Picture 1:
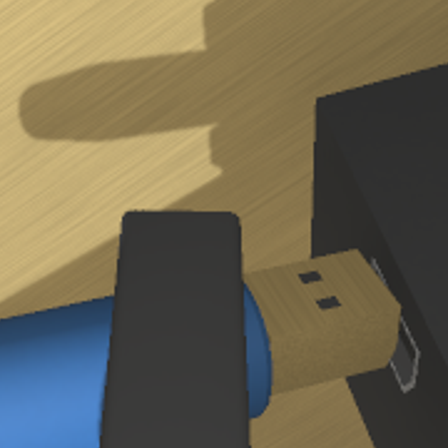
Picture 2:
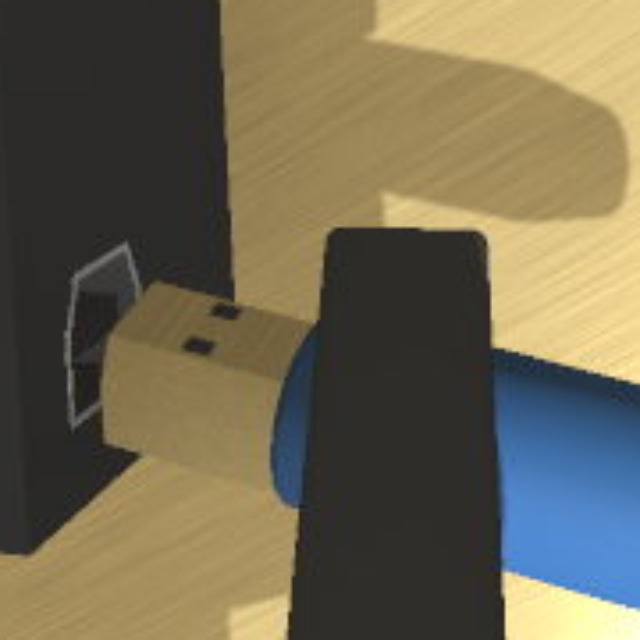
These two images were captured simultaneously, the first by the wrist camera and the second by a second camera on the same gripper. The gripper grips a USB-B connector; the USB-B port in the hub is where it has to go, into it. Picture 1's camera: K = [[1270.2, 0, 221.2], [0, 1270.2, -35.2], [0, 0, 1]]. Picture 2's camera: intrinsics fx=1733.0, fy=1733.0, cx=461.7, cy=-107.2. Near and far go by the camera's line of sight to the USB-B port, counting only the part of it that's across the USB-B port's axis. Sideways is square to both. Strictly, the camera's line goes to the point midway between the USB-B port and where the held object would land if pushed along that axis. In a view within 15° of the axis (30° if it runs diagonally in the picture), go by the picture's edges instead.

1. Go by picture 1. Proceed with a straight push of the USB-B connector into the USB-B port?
No. Tilt the USB-B connector's back end 3° toward the bottom of the picture and 10° further from the camera, pivoting on its tip. Roll it 17° clockwise, as seen from its back end. Move the USB-B connector 2.0 mm toward the bottom of the picture and 1.2 mm further from the camera. Then guide it straight in.
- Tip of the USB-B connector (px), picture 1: [376, 310]
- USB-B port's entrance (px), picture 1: [392, 332]
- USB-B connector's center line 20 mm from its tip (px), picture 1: [154, 363]
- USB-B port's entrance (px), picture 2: [105, 328]
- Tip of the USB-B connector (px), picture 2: [131, 354]
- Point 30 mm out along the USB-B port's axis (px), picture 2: [583, 360]
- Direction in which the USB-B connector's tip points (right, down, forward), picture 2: [-0.94, -0.17, 0.29]
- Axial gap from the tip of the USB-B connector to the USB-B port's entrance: 1.0 mm
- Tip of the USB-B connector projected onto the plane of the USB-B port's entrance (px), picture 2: [116, 353]
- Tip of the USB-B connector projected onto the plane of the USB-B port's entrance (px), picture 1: [387, 307]

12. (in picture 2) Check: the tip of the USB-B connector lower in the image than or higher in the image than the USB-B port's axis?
Lower
